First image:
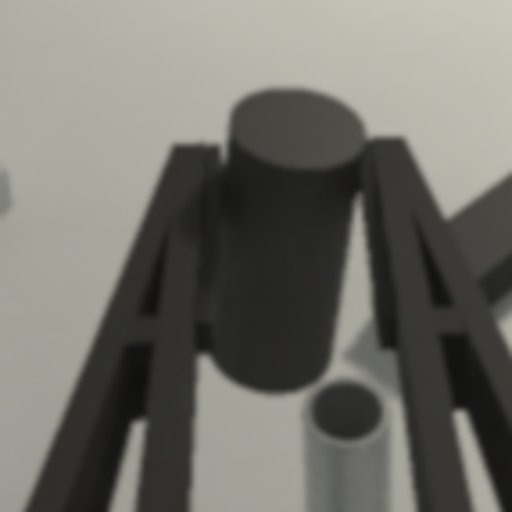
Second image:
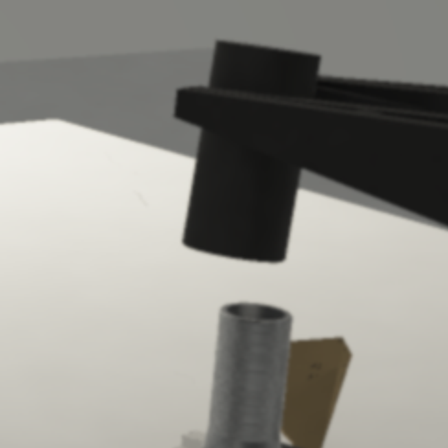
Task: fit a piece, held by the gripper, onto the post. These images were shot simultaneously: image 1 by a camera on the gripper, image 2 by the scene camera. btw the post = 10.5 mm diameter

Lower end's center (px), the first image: (269, 345)
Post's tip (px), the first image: (346, 410)
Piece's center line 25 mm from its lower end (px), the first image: (293, 159)
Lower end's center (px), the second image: (233, 252)
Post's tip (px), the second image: (256, 312)
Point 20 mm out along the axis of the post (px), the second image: (269, 178)
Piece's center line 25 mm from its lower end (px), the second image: (263, 77)
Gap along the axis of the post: 10 mm
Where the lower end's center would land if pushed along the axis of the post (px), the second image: (226, 323)
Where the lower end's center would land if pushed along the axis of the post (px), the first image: (272, 416)
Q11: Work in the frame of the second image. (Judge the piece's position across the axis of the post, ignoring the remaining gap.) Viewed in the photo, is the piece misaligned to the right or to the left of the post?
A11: Left
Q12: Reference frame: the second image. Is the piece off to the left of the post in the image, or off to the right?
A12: It's off to the left.
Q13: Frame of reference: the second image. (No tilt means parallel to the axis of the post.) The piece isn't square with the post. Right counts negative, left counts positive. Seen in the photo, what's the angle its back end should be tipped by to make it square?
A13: 4°
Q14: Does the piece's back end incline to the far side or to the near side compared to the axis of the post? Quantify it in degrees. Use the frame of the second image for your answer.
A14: Far side, 7°
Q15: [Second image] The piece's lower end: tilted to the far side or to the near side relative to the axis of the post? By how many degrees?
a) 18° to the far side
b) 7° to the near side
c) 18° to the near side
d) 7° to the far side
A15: b
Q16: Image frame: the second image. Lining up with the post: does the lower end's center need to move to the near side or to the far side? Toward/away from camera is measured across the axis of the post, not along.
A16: Far side
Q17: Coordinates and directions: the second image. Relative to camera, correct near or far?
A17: Far
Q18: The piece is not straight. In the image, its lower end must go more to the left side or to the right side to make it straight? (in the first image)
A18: right
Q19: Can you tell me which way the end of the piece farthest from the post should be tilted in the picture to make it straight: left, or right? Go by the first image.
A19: Left
